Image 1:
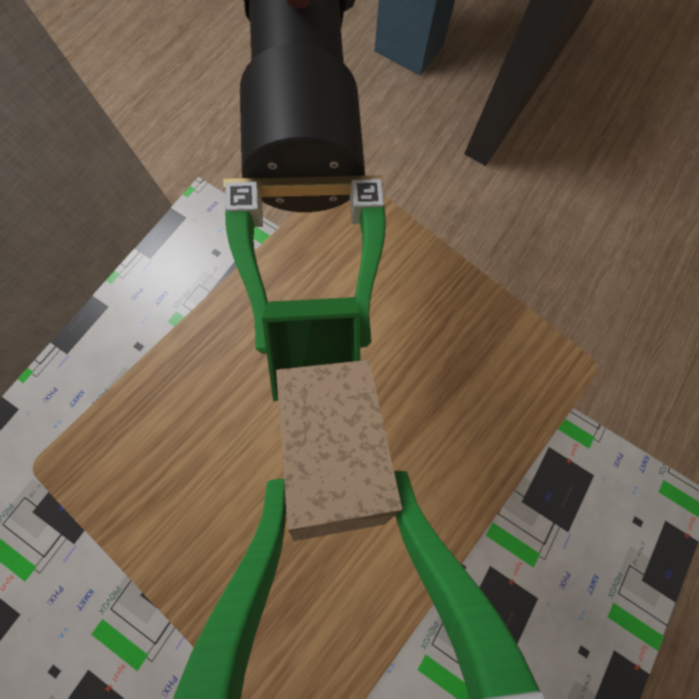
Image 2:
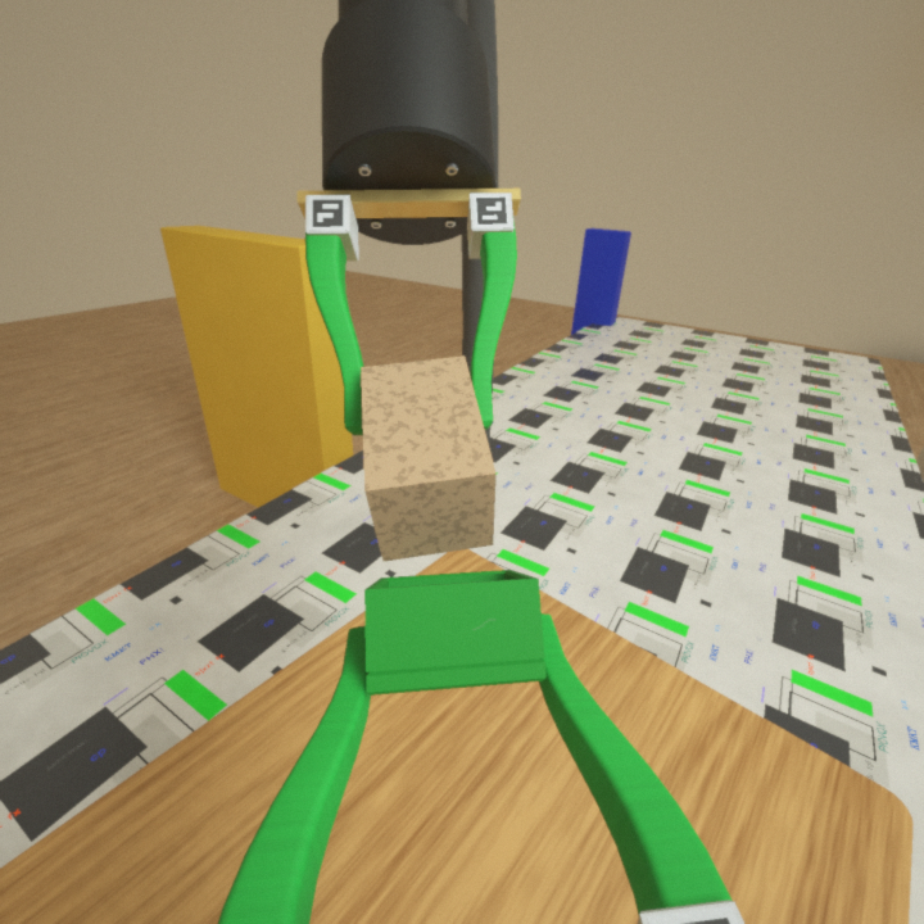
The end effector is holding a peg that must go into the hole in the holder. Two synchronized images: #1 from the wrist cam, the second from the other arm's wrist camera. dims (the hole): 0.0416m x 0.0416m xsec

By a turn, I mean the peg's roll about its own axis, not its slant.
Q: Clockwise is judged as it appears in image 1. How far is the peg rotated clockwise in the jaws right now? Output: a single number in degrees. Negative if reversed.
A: 2

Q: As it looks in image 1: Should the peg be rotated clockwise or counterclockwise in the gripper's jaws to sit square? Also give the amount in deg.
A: counterclockwise, 2°

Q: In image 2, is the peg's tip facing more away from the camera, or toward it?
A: toward

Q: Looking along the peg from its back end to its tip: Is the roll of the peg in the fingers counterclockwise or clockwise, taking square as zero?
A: clockwise
